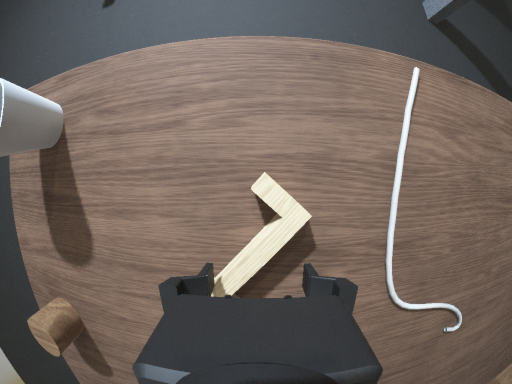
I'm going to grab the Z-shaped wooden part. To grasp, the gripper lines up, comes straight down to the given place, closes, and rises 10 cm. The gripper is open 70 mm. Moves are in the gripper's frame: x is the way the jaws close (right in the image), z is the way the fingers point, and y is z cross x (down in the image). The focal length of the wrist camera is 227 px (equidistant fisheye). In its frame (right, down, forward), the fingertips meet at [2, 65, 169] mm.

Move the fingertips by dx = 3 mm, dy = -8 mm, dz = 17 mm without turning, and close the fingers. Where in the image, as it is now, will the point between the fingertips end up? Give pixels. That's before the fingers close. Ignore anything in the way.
[261, 257]

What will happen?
It's held firmly, and lifts cleanly.
